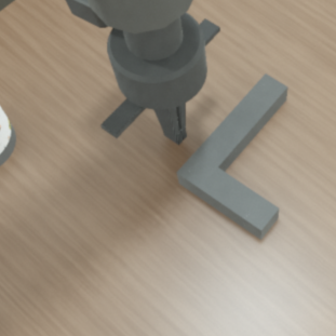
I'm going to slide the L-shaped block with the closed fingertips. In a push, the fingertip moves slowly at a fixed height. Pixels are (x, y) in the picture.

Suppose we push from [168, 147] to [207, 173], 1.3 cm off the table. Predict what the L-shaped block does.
It slides, and turns counterclockwise by about 20° (seen from above).
